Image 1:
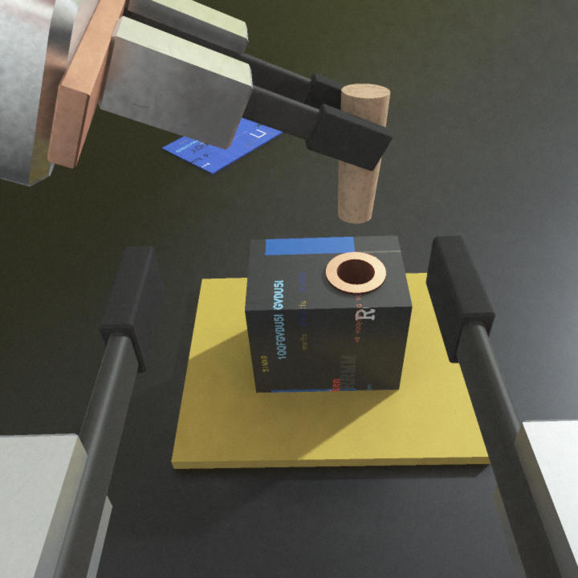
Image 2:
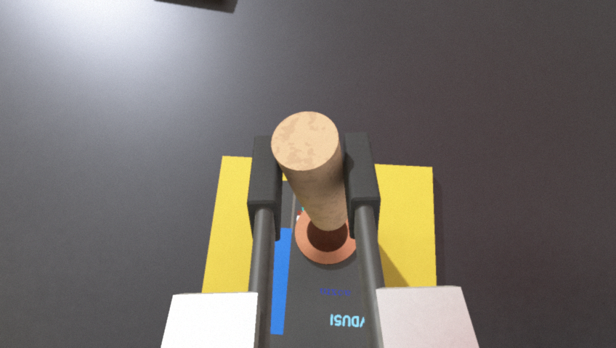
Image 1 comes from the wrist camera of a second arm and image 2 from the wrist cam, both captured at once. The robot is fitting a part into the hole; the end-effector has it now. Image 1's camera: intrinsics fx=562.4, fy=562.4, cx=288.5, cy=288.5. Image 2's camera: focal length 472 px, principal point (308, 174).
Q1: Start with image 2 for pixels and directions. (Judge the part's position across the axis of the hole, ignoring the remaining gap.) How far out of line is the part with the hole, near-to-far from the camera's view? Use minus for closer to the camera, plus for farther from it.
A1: -1.6 mm

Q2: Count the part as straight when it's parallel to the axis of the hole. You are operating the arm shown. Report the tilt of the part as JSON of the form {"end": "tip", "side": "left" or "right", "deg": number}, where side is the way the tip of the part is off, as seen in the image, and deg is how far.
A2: {"end": "tip", "side": "right", "deg": 8}

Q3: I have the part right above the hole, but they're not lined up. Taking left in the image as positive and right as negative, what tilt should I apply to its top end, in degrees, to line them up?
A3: -8°

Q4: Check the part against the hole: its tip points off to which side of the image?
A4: Right

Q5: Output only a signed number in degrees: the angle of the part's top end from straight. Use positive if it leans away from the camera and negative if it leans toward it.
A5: 3

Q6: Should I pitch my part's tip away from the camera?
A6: Yes.
